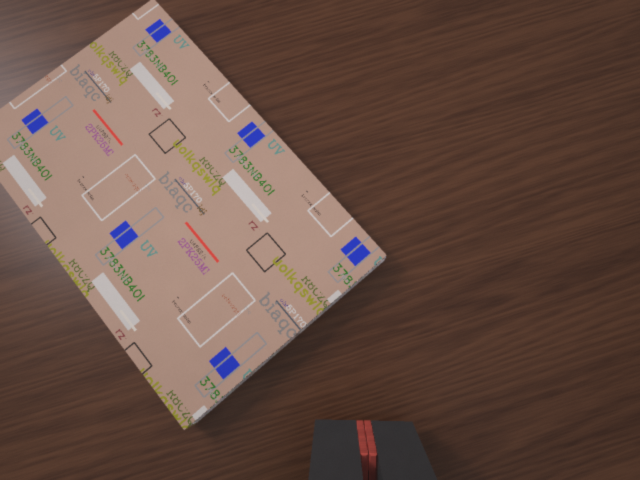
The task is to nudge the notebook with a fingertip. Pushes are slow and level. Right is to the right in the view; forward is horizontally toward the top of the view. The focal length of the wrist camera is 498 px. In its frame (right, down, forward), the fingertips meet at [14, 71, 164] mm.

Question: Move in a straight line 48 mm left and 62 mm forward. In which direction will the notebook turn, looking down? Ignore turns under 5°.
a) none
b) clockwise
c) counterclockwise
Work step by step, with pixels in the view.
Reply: The push goes from [363, 456] to [227, 272].
In the view, it goes mostly up.
The center of mass is at [172, 197].
The push's line passes through the center of mass.
Pushing up, through the center of mass, slides it with almost no turn.
Answer: a

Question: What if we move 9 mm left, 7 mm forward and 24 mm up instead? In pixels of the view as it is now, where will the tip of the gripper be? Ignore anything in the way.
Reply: [334, 448]
